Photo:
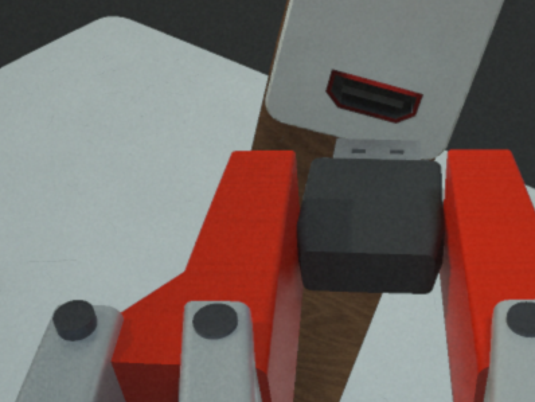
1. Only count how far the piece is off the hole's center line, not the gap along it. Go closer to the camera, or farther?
Closer.

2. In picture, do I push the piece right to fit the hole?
No

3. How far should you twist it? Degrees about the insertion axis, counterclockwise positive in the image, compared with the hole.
-16

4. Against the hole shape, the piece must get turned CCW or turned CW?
CW
